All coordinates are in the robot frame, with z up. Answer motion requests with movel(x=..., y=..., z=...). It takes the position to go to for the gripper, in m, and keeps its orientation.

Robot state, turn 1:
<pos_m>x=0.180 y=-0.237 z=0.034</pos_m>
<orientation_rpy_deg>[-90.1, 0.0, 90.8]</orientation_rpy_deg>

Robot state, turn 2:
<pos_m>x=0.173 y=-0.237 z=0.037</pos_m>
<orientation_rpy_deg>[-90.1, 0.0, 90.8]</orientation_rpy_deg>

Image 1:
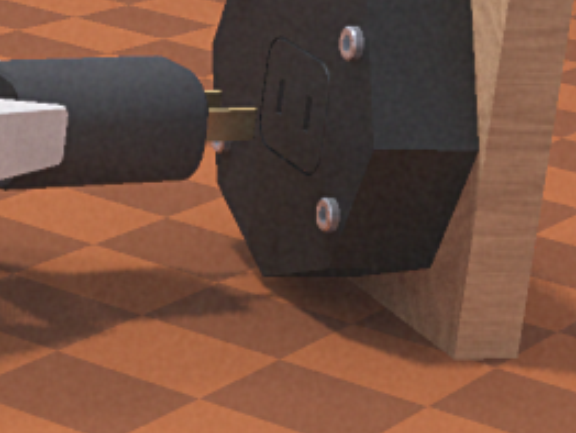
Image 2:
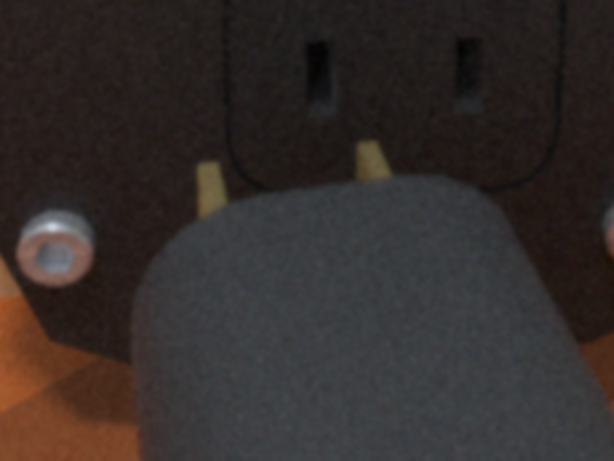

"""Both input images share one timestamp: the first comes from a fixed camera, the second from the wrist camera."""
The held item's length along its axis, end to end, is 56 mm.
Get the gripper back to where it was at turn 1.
movel(x=0.180, y=-0.237, z=0.034)
